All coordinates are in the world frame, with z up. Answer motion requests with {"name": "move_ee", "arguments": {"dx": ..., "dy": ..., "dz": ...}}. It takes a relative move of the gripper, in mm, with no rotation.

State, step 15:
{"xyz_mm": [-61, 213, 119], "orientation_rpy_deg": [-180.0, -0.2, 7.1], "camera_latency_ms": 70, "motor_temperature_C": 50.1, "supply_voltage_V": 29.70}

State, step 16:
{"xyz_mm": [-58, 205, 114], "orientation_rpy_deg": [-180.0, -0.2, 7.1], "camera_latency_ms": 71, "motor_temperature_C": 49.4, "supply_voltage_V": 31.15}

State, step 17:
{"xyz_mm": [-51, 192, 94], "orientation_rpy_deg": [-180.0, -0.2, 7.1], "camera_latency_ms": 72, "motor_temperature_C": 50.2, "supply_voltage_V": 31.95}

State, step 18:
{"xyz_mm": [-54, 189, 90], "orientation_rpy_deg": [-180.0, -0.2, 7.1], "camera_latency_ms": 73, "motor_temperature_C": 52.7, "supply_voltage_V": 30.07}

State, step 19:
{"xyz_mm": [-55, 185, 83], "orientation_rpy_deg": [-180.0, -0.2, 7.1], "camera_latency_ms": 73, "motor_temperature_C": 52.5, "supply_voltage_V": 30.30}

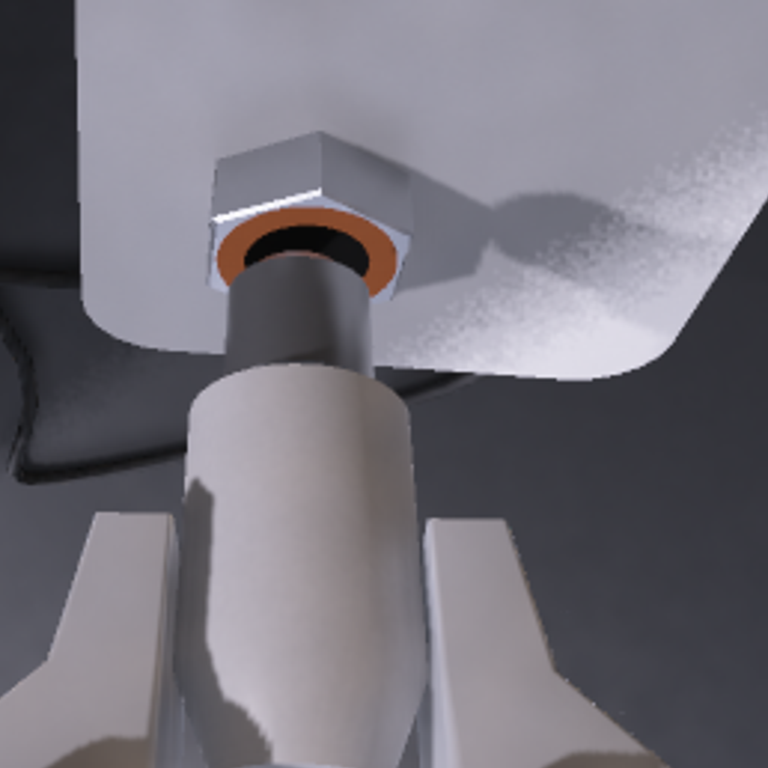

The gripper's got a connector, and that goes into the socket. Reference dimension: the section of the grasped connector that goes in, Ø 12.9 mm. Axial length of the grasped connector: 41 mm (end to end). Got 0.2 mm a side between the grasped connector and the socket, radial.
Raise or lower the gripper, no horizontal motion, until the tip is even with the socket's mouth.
{"name": "move_ee", "arguments": {"dx": 0, "dy": 0, "dz": -11}}
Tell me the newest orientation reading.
[-180.0, -0.2, 7.1]
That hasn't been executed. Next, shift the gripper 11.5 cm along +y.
{"name": "move_ee", "arguments": {"dx": 0, "dy": 115, "dz": 0}}
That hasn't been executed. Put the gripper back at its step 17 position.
{"name": "move_ee", "arguments": {"dx": 4, "dy": 7, "dz": 11}}
